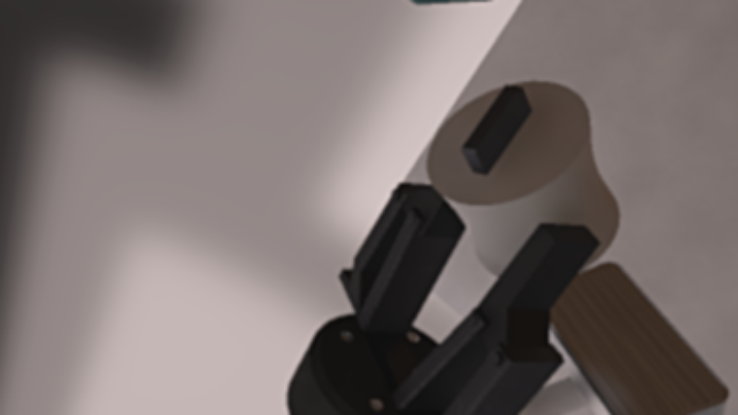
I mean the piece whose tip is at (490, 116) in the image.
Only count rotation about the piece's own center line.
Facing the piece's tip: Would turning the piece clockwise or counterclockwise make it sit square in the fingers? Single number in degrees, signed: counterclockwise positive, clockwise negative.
-32
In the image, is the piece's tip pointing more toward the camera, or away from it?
toward
